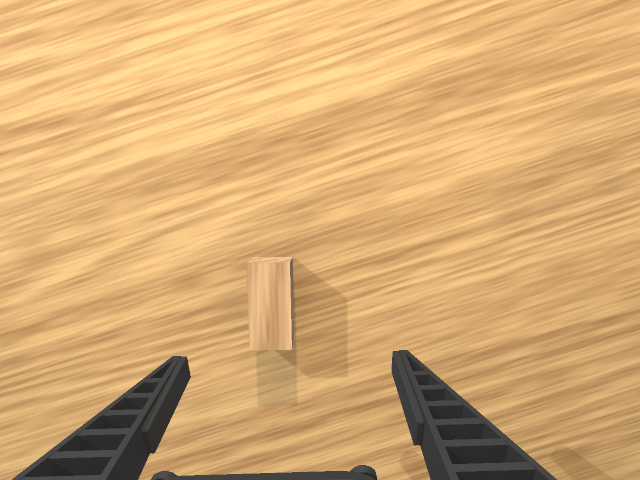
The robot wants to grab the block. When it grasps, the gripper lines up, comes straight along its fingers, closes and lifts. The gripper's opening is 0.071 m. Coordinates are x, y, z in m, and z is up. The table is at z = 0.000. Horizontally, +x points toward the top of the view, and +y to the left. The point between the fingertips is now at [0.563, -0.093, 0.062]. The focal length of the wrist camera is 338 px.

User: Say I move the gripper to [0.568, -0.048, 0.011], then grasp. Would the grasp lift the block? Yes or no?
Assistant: No
